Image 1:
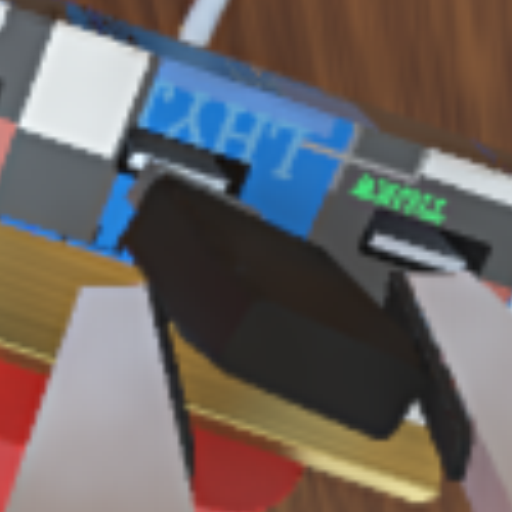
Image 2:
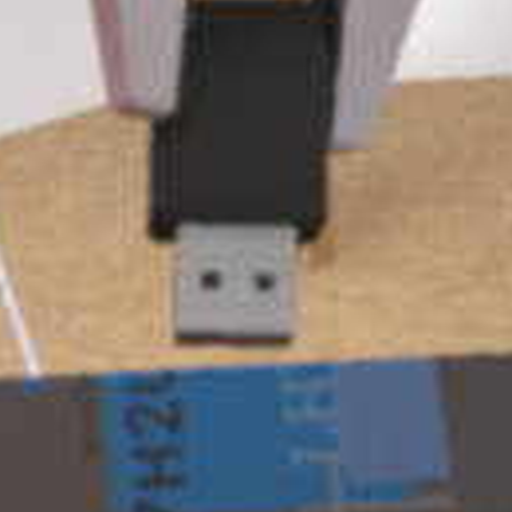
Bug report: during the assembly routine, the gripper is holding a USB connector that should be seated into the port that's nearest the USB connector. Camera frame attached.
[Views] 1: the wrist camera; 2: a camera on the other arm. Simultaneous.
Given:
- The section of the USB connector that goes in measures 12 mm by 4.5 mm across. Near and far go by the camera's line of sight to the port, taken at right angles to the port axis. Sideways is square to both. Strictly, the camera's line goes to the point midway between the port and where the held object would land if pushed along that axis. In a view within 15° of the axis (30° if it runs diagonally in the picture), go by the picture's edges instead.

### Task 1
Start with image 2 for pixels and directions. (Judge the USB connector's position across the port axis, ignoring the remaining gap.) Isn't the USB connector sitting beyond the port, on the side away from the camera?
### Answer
No
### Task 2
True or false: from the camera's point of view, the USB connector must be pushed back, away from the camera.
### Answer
True
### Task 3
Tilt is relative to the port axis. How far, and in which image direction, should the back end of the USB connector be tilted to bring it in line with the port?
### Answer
6.9° to the left
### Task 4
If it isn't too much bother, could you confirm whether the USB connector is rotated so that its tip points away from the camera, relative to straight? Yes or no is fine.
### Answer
No
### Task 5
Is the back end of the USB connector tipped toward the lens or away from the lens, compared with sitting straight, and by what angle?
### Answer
Away from the lens, 2.7°
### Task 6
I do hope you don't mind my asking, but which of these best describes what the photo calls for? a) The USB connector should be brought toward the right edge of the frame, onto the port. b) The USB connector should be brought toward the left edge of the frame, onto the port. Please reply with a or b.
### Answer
b
